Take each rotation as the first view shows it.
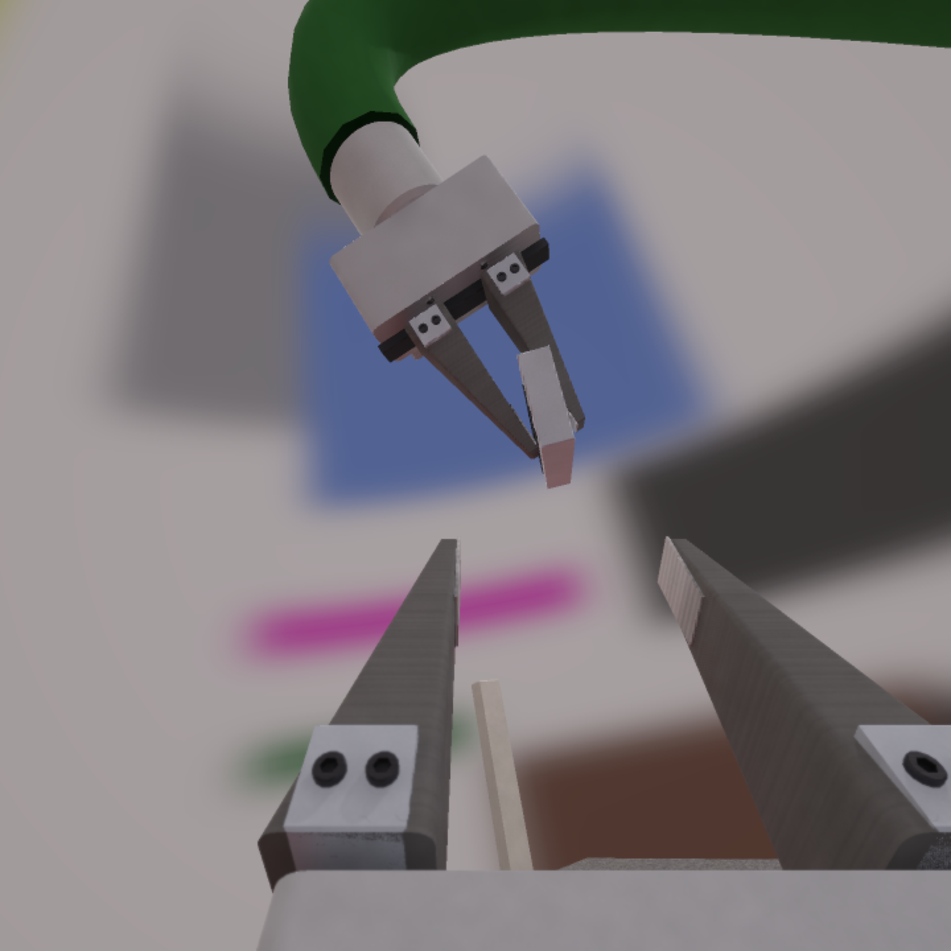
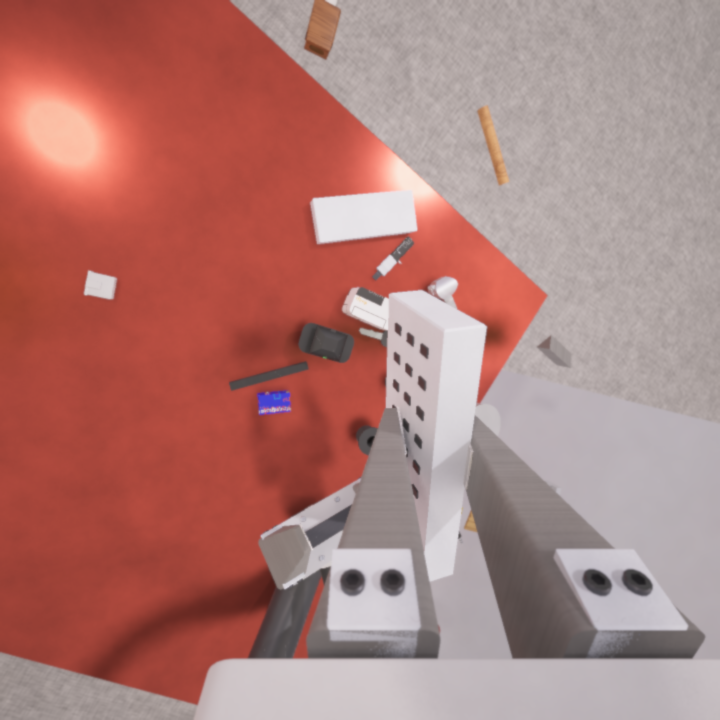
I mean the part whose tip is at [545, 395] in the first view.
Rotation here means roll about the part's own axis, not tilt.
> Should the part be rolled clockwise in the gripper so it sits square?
No
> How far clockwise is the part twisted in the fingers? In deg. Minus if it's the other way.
+18
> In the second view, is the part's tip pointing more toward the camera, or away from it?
Away
